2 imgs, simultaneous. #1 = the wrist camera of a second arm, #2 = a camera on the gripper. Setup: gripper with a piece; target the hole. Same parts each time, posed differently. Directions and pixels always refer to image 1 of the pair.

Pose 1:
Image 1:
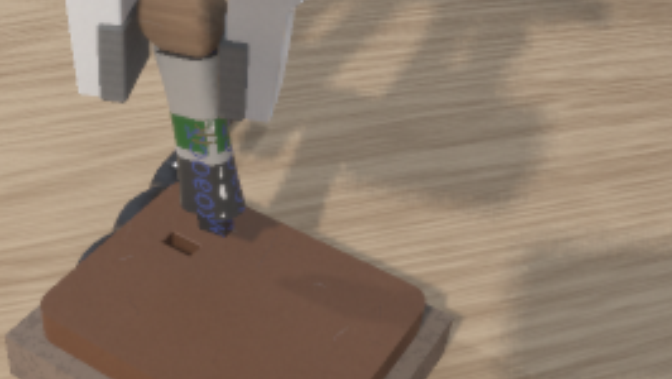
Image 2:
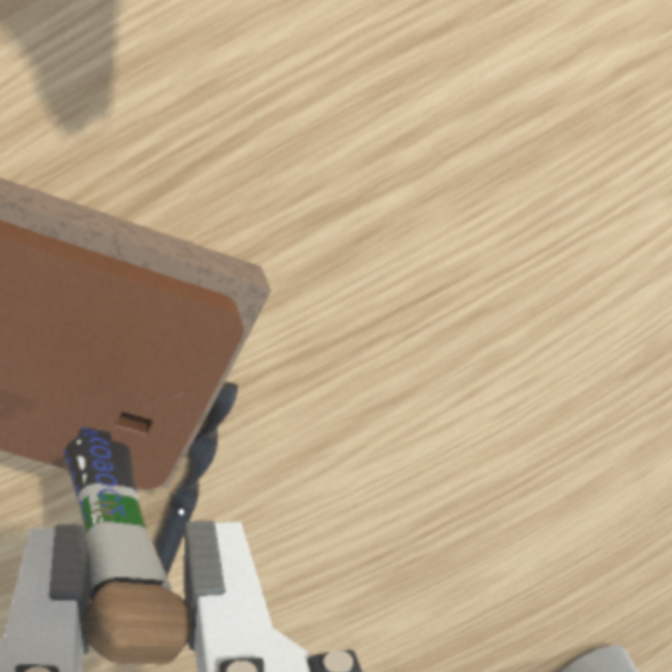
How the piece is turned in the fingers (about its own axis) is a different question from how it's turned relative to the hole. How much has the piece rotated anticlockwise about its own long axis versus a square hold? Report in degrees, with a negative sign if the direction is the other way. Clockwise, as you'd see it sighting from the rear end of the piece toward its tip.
-23

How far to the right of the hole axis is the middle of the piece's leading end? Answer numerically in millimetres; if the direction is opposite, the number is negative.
8.2

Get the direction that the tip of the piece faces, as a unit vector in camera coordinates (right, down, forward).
[0.14, 0.80, 0.59]

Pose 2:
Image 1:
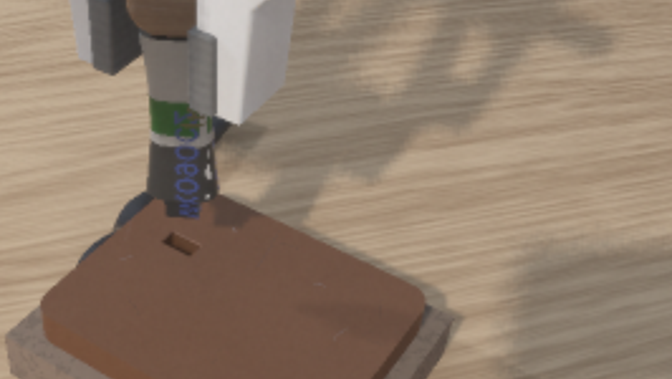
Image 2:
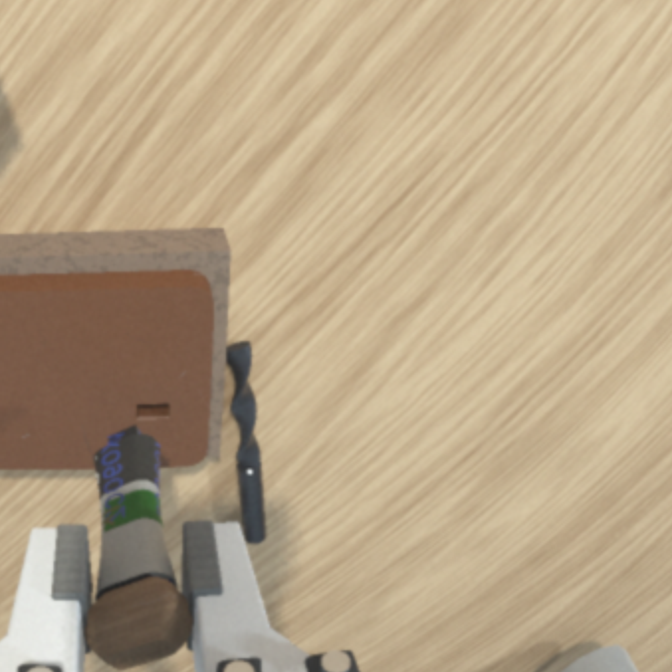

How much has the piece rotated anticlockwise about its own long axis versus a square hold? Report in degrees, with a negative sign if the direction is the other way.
27

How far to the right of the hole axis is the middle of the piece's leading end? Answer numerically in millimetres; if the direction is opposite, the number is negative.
0.3

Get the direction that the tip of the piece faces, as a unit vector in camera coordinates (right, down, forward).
[0.01, 0.75, 0.66]

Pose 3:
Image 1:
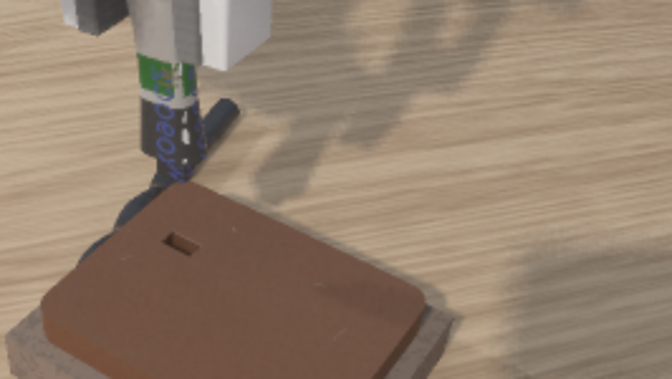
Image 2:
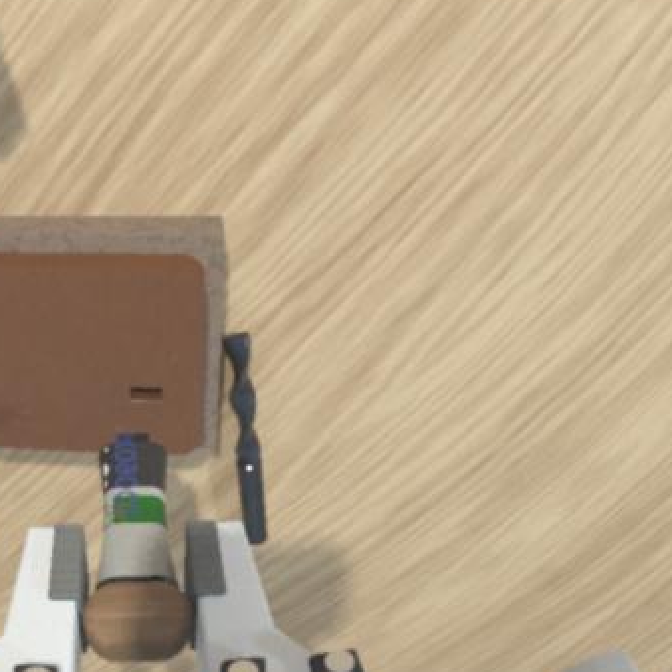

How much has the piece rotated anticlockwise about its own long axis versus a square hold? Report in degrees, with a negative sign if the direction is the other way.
0

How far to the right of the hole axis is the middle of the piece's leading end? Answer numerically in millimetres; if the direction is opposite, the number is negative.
-1.5

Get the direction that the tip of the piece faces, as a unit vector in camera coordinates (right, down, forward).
[0.06, 0.77, 0.63]

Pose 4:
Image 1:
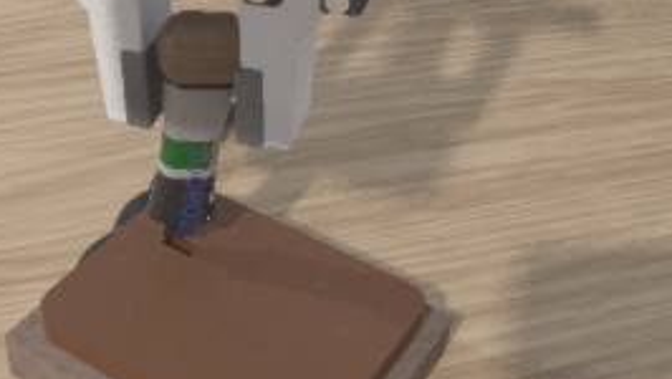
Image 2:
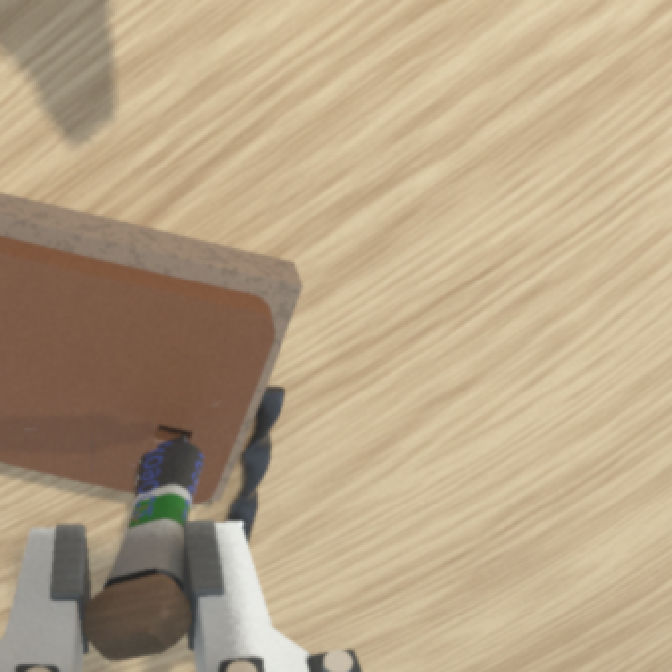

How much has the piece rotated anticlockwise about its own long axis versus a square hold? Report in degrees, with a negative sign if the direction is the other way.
28

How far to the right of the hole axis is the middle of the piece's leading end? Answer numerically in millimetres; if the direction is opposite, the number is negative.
-0.9

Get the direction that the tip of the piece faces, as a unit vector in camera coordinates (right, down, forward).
[-0.11, 0.69, 0.71]

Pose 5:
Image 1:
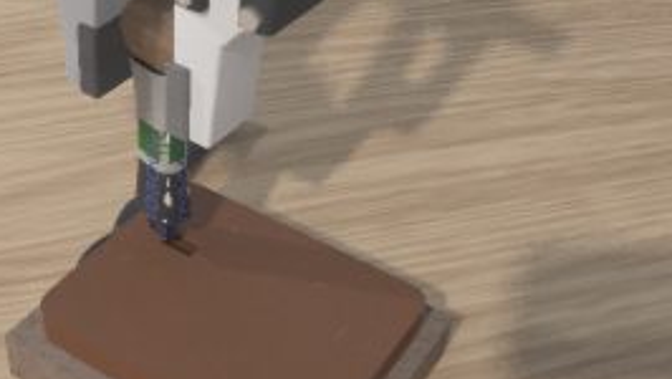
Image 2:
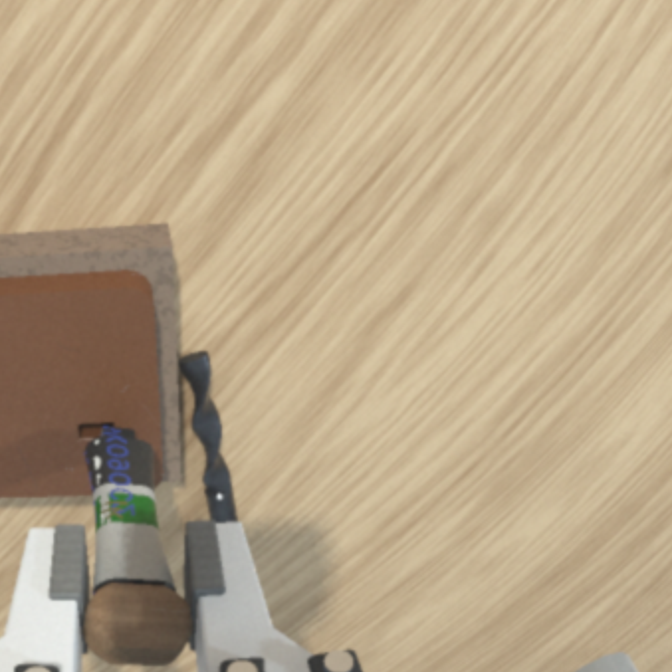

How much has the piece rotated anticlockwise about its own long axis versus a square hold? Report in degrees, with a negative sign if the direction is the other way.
-14

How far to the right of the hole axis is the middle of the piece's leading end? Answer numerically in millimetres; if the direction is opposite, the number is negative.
-4.4

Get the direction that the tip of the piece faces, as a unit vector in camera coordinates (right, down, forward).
[0.00, 0.80, 0.60]

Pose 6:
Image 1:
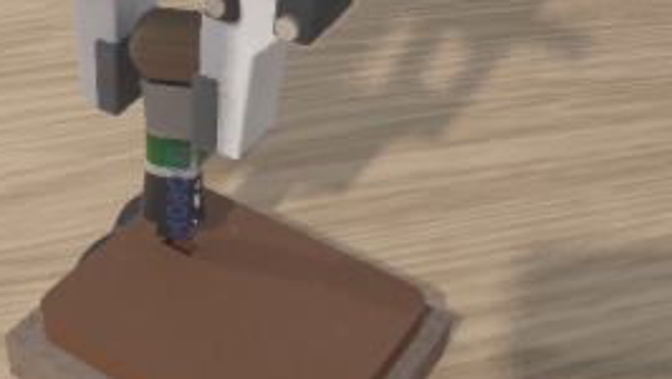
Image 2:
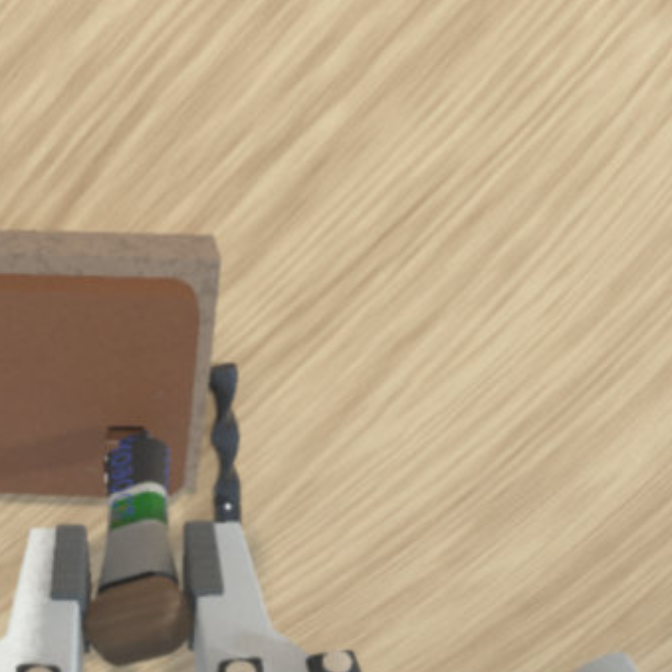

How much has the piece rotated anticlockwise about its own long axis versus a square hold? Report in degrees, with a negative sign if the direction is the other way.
23

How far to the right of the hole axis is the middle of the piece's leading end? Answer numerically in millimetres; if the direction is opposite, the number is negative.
-2.2

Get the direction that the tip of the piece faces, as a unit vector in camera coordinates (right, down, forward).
[-0.03, 0.73, 0.68]
